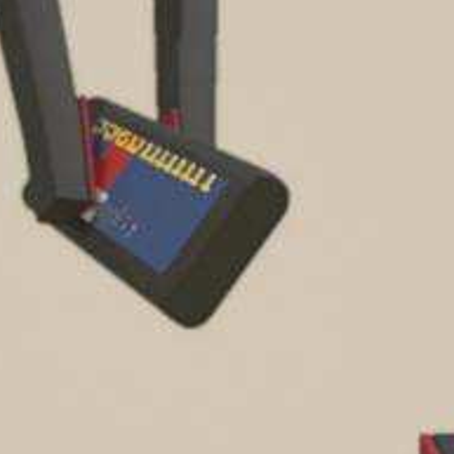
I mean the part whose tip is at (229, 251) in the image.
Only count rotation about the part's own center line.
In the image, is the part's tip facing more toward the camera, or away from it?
Toward
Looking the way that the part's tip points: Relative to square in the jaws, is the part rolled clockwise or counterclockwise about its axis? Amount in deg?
Counterclockwise, 28 degrees
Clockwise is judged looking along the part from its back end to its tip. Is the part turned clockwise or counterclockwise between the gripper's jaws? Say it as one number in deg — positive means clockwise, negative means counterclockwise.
-28
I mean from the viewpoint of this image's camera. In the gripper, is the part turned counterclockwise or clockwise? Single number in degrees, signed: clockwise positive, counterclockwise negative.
28
